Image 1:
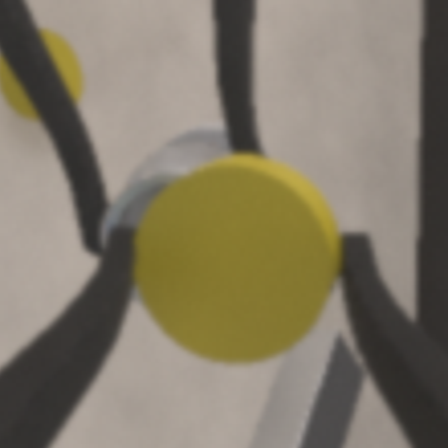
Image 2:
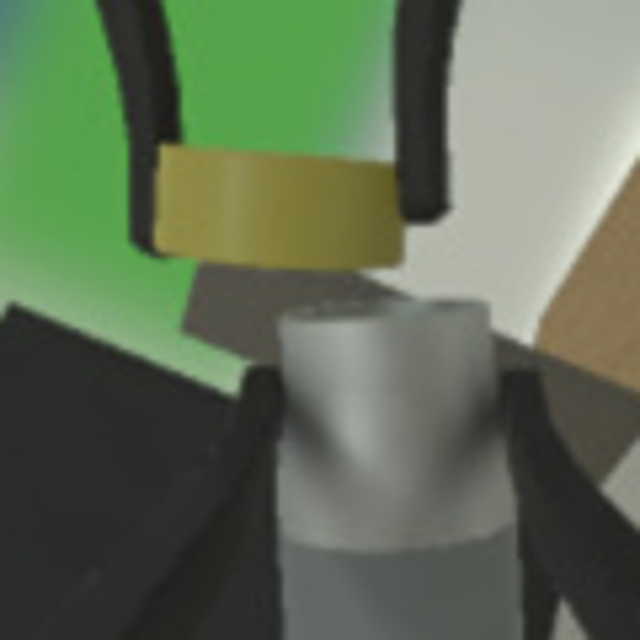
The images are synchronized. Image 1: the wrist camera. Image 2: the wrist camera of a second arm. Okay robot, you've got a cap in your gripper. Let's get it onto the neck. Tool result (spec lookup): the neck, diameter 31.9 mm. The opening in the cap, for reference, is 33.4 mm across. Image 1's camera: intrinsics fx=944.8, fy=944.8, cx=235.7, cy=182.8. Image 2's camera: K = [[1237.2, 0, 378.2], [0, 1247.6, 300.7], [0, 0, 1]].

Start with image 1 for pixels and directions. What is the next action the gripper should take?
Swing the cap's back end 8° right, pivoting on its leading end. Move the cap 16.1 mm left and 1.1 mm down in the image. Then slide it straight on.
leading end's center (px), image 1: (247, 248)
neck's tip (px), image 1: (174, 243)
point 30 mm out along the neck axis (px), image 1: (150, 279)
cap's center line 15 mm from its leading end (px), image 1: (230, 265)
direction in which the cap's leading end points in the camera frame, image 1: [0.22, -0.15, 0.96]
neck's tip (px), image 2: (384, 307)
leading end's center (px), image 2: (280, 255)
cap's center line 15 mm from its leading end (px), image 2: (286, 157)
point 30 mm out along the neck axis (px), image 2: (373, 106)
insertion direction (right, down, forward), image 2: [0.06, 1.00, 0.08]
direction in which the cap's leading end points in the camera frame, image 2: [-0.07, 0.99, 0.13]
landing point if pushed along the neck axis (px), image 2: (284, 311)
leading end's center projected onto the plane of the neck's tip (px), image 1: (250, 239)
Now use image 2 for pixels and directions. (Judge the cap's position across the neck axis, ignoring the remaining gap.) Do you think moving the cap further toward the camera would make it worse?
No
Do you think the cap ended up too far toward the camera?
No
